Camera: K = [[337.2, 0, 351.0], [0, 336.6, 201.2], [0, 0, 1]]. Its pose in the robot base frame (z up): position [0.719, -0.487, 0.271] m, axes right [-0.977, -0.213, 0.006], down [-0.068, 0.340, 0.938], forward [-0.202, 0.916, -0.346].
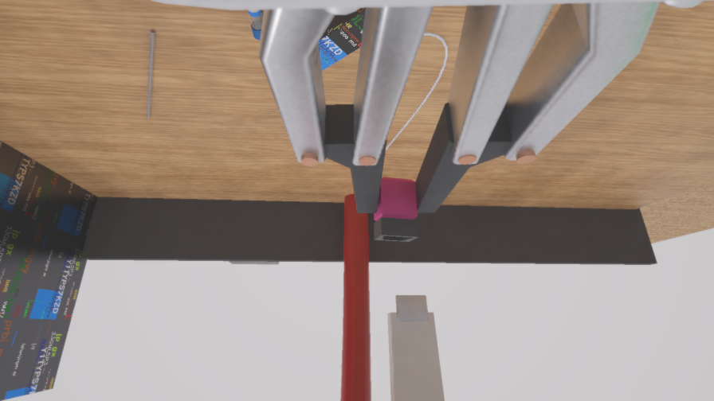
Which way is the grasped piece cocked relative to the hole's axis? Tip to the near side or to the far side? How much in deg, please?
Far side, 7°
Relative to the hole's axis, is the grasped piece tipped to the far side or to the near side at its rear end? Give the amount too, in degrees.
Near side, 7°
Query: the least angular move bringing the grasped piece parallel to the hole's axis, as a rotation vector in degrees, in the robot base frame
[-7, 0, 0]
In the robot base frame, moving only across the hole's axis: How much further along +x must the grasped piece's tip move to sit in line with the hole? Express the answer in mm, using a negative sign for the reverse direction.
3.2
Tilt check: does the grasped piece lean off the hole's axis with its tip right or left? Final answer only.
Left
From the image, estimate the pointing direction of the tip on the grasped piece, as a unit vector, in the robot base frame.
[-0.01, 0.07, -1.00]
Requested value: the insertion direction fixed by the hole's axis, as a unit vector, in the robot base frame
[-0.01, -0.05, -1.00]
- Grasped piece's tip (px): x=408, y=296
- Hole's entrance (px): x=395, y=238
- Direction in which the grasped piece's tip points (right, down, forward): [-0.01, -0.91, 0.41]
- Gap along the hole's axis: 21.9 mm
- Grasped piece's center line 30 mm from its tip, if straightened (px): x=412, y=388
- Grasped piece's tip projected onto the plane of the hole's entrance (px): x=406, y=237
